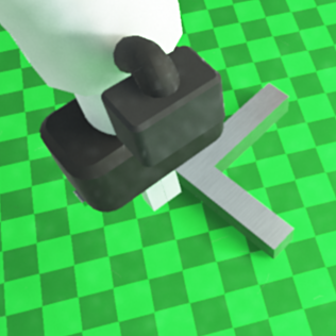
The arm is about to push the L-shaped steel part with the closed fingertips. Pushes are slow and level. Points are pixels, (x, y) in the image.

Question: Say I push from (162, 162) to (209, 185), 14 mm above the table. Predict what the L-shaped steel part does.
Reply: It slides, and turns counterclockwise by about 20° (seen from above).
